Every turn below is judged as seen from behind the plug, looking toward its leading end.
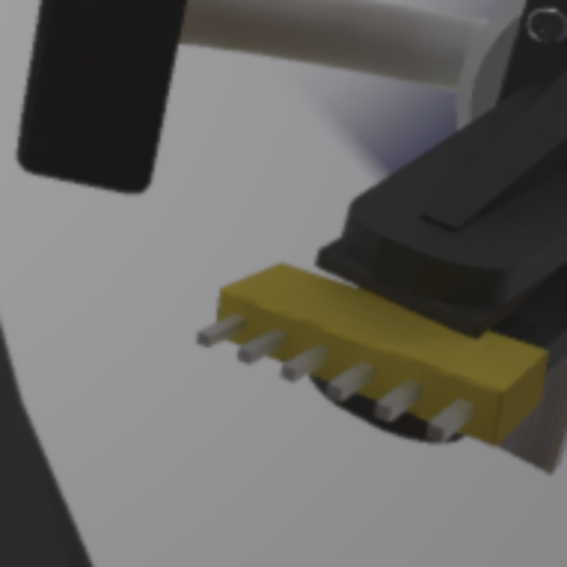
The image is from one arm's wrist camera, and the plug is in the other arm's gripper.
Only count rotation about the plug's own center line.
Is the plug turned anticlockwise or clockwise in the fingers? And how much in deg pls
Clockwise, 8 deg
